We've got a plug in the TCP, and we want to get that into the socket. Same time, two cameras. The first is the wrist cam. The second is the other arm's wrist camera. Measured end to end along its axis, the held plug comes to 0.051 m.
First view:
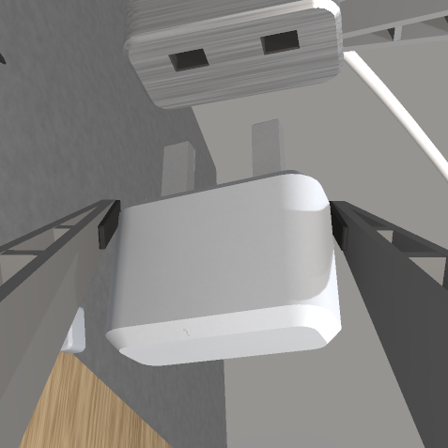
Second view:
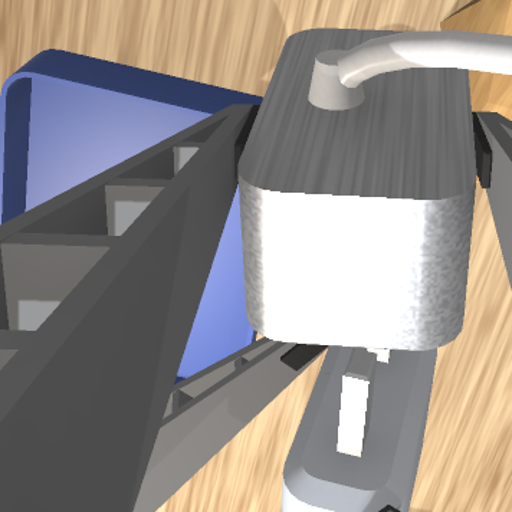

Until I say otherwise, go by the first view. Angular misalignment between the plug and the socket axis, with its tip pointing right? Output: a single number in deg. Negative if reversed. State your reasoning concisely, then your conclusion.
Tip at (222, 136)
50 mm back along its center line: (221, 345)
If it were straight, that would be at (233, 348)
The difference has a component of 11.5 px left
At about 5.13 px/mm, that's 11.5 / 5.13 = 2.2 mm
Its back end leans asin(2.2 / 50) = 3° that way, so its tip points right
=> 3

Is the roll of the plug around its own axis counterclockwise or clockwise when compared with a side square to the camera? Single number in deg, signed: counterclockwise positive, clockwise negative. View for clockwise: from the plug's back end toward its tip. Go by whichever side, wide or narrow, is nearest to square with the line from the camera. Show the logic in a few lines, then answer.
Across its tip, its midline runs from (168, 149) to (280, 122)
Square to the camera, that would run from (161, 135) to (283, 136)
So it's rolled about 22° counterclockwise
=> 22

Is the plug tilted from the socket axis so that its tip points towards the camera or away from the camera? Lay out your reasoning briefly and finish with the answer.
Tip at (222, 136)
50 mm back along its center line: (221, 345)
If it were straight, that would be at (233, 348)
The difference has a component of 3.3 px towards the camera
At about 1.25 px/mm, that's 3.3 / 1.25 = 2.6 mm
Its back end leans asin(2.6 / 50) = 3° that way, so its tip points away from the camera
=> Away

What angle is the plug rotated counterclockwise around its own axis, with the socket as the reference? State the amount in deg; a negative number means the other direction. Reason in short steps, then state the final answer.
Across its tip, its midline runs from (168, 149) to (280, 122)
Matched to the socket, that would run from (164, 144) to (282, 128)
So it's rolled about 9° counterclockwise
=> 9

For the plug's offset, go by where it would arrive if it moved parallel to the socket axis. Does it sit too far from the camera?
Yes.

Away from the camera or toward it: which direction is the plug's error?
Away from the camera.

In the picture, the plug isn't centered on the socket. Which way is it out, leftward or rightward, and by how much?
Leftward, 3.8 mm

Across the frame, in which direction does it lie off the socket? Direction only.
left

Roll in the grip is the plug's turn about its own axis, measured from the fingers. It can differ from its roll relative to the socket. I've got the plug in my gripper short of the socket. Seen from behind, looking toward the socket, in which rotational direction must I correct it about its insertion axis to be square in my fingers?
Clockwise

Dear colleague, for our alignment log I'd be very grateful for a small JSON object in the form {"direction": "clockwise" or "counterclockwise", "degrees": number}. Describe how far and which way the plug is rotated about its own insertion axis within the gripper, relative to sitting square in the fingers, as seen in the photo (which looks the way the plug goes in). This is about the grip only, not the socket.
{"direction": "counterclockwise", "degrees": 22}

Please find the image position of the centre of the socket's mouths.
(233, 51)

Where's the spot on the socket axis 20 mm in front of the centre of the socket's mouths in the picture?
(238, 121)

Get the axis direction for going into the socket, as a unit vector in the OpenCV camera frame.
[-0.05, -0.91, 0.42]

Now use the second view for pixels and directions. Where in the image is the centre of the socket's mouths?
(336, 237)

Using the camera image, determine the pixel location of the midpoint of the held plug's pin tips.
(376, 316)

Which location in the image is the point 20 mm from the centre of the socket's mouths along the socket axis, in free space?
(335, 339)

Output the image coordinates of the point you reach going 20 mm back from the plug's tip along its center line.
(366, 401)

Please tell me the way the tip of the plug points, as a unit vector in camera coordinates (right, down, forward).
[0.06, -0.86, -0.51]

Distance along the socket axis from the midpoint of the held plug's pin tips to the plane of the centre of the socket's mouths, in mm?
18.9 mm

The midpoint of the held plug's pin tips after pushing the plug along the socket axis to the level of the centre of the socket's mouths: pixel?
(378, 221)

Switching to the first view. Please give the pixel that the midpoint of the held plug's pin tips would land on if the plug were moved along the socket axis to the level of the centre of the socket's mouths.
(219, 72)
